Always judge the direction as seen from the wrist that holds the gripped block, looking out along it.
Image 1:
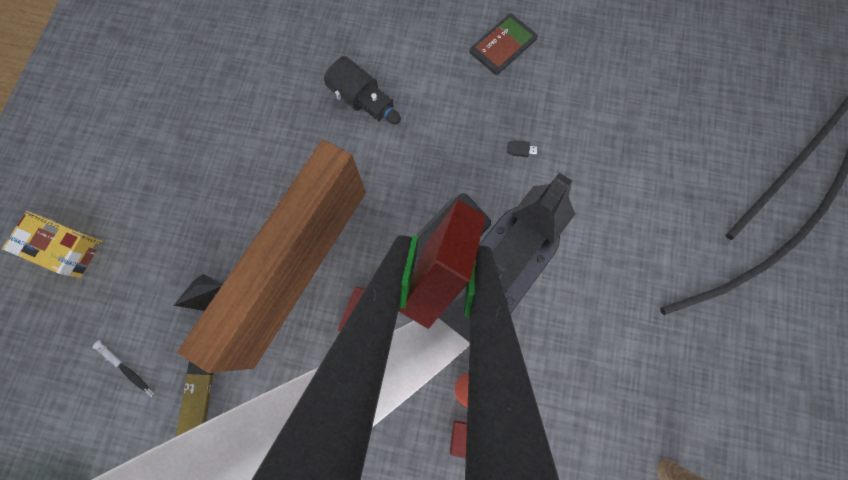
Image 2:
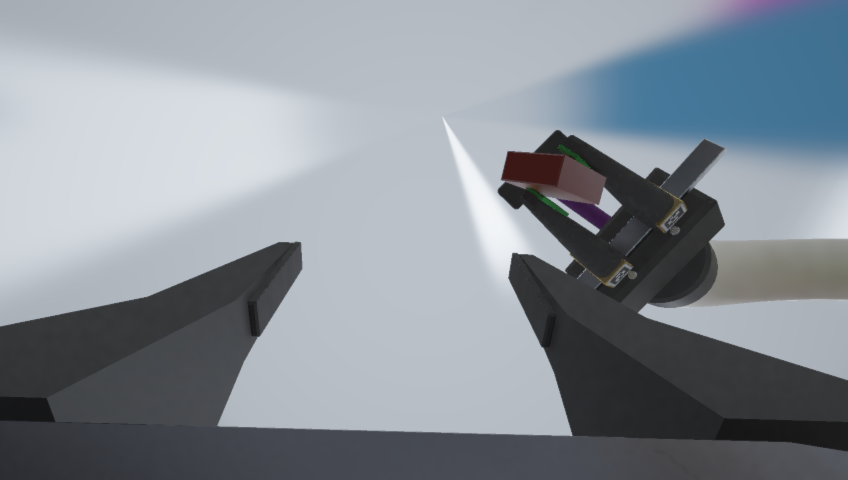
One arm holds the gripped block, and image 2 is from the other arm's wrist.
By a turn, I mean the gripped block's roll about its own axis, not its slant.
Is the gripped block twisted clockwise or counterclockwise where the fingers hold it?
clockwise
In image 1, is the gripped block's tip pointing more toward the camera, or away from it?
away
